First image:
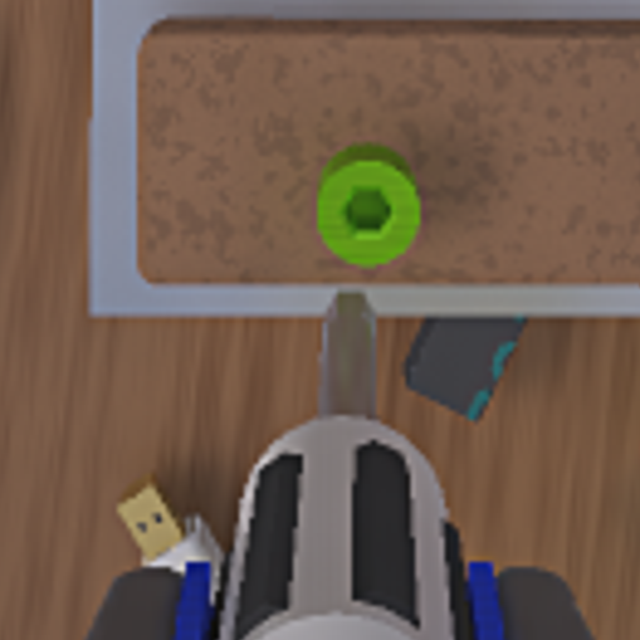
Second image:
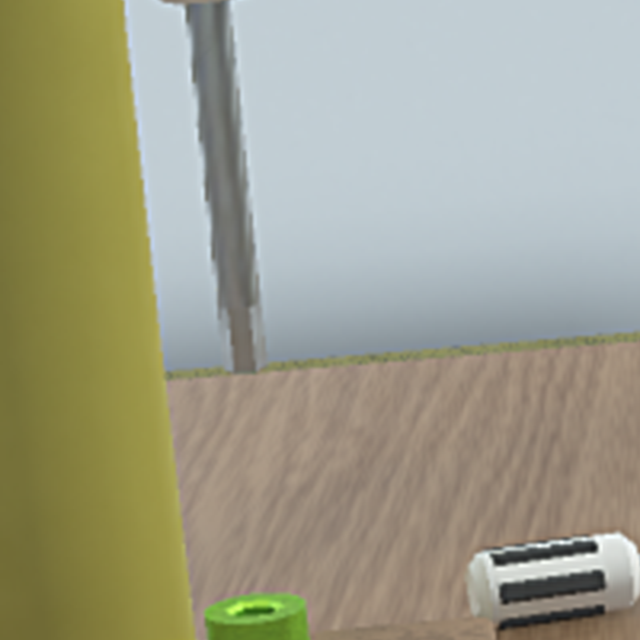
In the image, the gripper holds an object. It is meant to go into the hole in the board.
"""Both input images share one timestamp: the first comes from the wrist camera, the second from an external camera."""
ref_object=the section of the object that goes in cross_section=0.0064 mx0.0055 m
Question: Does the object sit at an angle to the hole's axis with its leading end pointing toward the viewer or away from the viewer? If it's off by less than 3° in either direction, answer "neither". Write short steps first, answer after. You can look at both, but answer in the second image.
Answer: If it were straight, the object would be seen about 78° from end-on
It's seen about 74° from end-on
Its tail end leans 78 - 74 = 4° toward the viewer, so its leading end points away from the viewer
So: away

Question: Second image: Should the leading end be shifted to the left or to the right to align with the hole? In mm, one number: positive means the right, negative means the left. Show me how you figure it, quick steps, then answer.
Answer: Leading end at (246, 369), hole at (254, 608)
Gap along the axis ≈ 35.7 mm
Pushed straight in, it lands at (272, 606)
Its miss has a component of 18.3 px to the right
Scale that way ≈ 6.79 px/mm
Offset = 18.3 / 6.79 = 2.7 mm
So: -2.7
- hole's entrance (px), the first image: (368, 213)
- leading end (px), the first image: (350, 313)
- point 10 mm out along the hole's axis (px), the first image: (369, 237)
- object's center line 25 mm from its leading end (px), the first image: (347, 389)
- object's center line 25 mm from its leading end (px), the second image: (228, 200)
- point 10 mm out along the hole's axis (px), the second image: (247, 542)
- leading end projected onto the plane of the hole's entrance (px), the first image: (349, 214)
